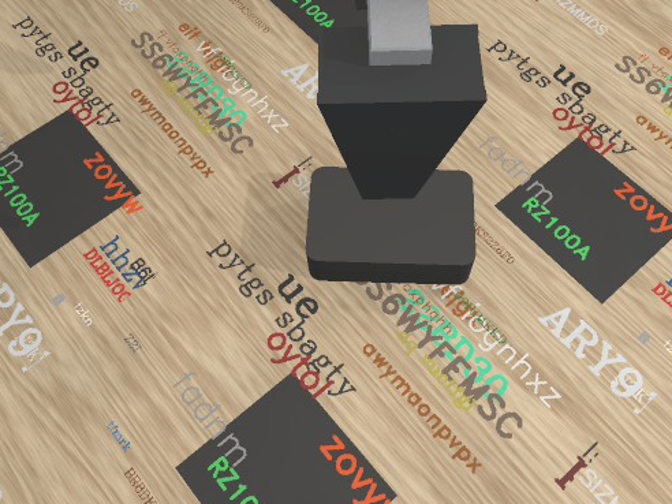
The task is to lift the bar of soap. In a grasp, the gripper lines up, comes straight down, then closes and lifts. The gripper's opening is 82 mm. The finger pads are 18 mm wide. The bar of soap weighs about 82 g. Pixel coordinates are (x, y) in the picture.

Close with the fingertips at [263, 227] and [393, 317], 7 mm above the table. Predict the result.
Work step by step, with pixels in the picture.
Way in: clear.
The fingers overlap it by 17 mm from their tips.
They meet a corner or a slope.
That's too steep for friction to hold.
Answer: It slips out as the fingers close.
